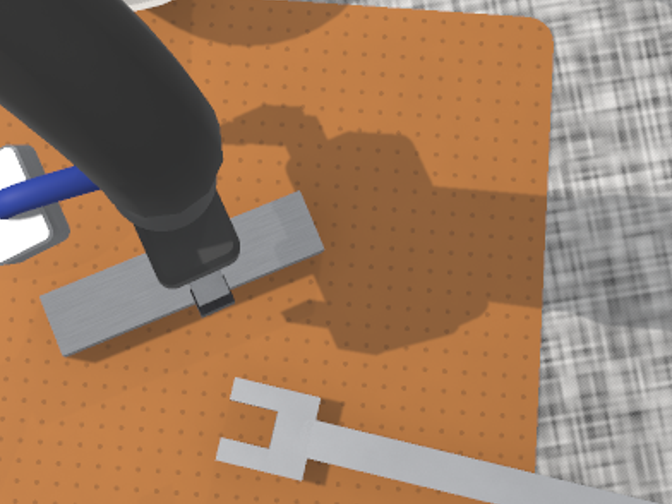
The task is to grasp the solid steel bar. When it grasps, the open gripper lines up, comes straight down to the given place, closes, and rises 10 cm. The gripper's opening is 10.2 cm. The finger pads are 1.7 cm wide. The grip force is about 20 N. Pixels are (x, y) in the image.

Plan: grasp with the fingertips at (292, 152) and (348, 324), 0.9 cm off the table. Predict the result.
It swings in the fingers, since they grip too far from its center of mass.
